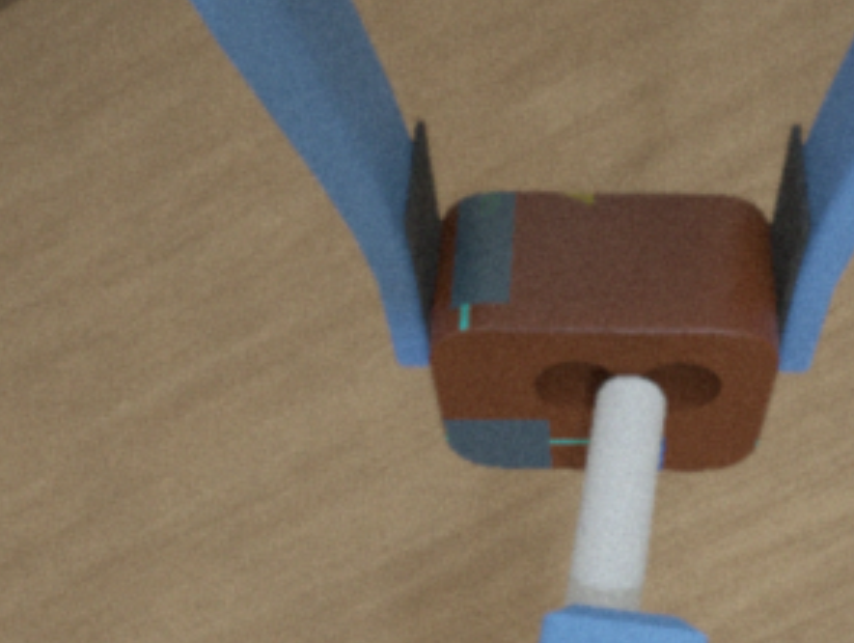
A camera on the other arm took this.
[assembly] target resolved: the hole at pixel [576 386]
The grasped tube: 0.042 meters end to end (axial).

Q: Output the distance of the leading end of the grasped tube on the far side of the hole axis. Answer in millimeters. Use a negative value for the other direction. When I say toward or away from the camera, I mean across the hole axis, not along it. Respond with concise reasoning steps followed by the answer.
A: Tip at (632, 395), hole at (576, 386)
Gap along the axis ≈ 6.6 mm
Pushed straight in, it lands at (631, 351)
Its miss has a component of 35.7 px nearer to the camera
Scale that way ≈ 4.6 px/mm
Offset = 35.7 / 4.6 = 7.8 mm
=> -7.8
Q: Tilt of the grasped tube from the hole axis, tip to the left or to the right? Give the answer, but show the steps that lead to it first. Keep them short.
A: Tip at (632, 395)
20 mm back along its center line: (611, 540)
If it were straight, that would be at (632, 543)
The difference has a component of 20.6 px to the left
At about 8.79 px/mm, that's 20.6 / 8.79 = 2.3 mm
Its back end leans asin(2.3 / 20) = 7° that way, so its tip points to the right
=> Right
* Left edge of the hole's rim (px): (534, 386)
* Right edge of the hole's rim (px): (619, 386)
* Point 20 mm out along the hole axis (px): (573, 522)
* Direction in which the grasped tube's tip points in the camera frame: [0.14, -0.89, 0.43]
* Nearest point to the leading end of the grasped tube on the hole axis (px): (575, 429)
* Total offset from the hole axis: 10.4 mm
